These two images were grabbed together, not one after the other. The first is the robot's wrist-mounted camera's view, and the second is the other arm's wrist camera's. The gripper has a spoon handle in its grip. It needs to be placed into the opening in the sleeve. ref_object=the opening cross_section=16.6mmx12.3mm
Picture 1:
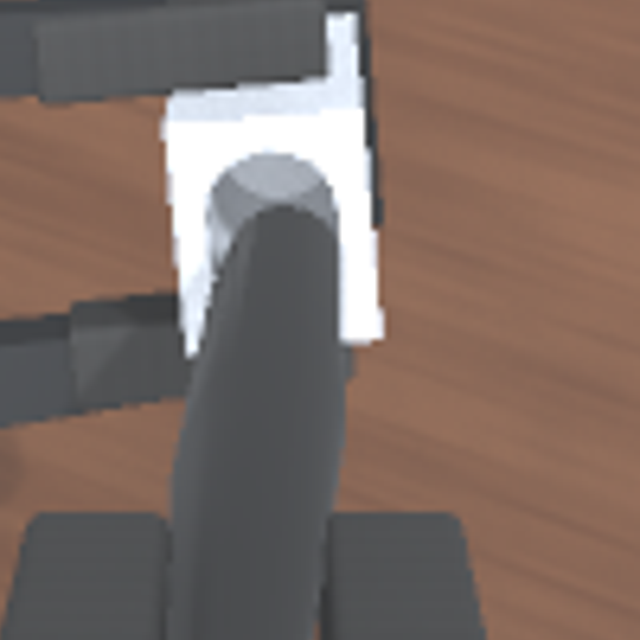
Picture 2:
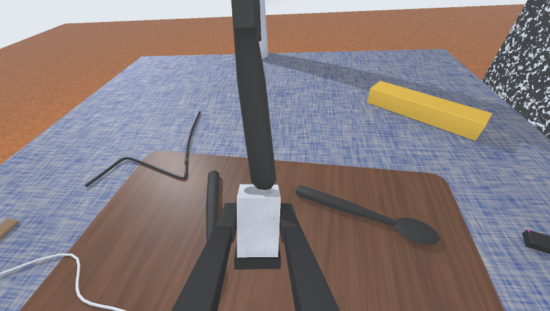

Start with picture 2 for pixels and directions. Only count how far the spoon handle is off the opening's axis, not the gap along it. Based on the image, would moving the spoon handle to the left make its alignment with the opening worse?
No
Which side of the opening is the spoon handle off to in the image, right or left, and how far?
Right, 3 mm
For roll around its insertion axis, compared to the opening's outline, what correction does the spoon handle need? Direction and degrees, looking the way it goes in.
Counterclockwise 29°
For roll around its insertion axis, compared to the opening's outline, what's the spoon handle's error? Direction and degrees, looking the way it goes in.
Clockwise 29°
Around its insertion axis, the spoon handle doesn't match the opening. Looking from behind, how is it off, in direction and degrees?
Clockwise by 29°
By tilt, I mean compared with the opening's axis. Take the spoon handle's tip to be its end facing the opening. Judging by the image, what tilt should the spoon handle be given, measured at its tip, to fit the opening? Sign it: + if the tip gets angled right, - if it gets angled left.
-8°
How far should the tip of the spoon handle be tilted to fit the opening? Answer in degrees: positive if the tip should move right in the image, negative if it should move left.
-8°
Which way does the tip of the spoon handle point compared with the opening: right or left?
Right
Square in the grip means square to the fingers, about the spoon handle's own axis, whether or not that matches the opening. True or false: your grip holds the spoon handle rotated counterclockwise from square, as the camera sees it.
False
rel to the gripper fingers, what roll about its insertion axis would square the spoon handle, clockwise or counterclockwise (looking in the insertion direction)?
counterclockwise
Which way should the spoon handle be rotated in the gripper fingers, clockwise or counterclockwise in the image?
Counterclockwise
